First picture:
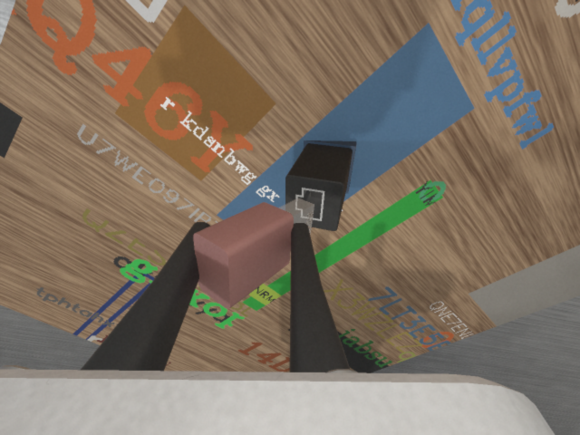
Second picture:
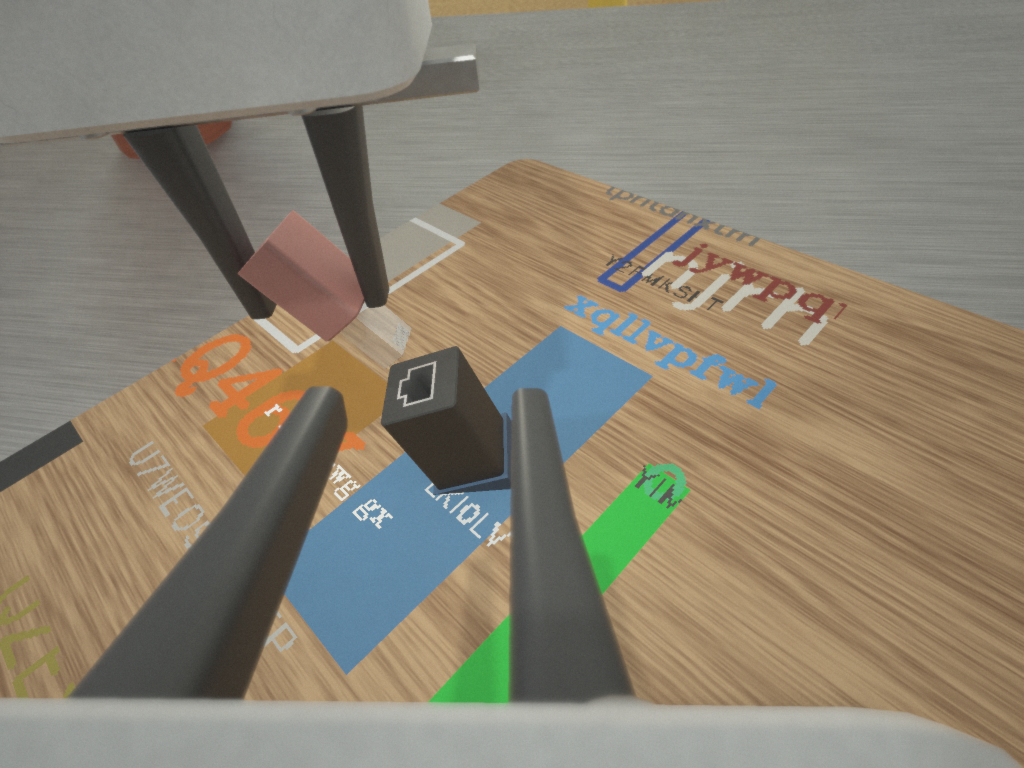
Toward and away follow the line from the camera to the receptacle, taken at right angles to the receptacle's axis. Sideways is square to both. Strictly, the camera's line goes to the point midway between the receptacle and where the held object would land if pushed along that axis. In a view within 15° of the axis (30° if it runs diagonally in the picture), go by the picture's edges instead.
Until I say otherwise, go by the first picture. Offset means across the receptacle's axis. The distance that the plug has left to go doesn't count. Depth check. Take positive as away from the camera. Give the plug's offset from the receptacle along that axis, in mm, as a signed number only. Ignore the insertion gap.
-2.2
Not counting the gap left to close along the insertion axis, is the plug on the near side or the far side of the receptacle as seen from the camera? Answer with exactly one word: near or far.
near
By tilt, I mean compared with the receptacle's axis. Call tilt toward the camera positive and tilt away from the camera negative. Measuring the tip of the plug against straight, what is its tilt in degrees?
-3°
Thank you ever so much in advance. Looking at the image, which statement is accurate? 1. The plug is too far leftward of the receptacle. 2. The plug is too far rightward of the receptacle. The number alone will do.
1
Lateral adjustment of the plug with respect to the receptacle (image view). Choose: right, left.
Right
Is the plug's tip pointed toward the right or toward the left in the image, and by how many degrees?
Toward the right, 23°
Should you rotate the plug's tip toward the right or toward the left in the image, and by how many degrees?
Toward the left, 23°
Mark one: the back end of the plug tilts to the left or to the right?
left
